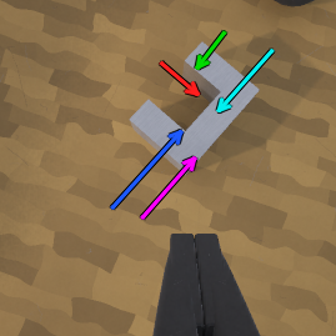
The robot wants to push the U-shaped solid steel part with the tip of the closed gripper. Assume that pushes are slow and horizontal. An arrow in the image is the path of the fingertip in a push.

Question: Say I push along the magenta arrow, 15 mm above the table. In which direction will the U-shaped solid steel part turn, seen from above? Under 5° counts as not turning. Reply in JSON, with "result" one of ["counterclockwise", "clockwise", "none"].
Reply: {"result": "counterclockwise"}
